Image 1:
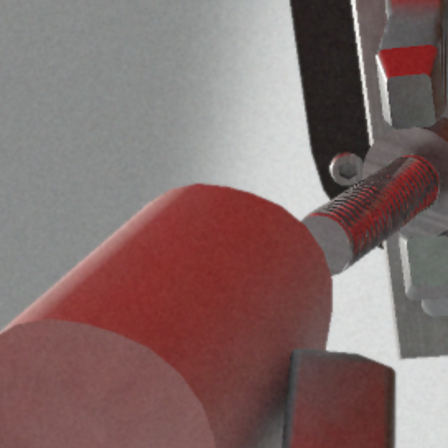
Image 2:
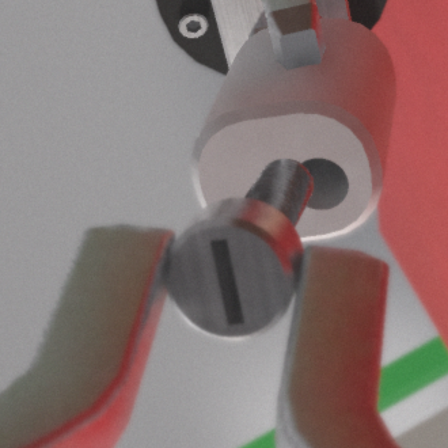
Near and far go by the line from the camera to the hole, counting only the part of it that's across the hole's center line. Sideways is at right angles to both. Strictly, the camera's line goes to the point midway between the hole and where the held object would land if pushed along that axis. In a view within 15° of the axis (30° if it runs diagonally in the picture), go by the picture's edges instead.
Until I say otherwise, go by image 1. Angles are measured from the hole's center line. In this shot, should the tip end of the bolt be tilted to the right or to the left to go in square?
It should be tilted to the right.
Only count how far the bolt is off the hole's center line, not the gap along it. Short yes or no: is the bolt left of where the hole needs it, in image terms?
No
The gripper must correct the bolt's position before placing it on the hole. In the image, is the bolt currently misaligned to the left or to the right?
To the right
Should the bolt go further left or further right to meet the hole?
left
